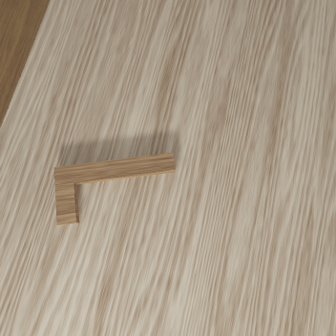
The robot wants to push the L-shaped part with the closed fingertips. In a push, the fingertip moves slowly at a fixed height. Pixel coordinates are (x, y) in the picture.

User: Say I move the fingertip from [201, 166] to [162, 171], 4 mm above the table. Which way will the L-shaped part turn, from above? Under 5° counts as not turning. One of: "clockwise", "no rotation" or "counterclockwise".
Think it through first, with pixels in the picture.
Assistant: In the picture, it goes mostly left.
The center of mass is at [104, 177].
The push's line passes through the center of mass.
Pushing left, through the center of mass, slides it with almost no turn.
Answer: no rotation
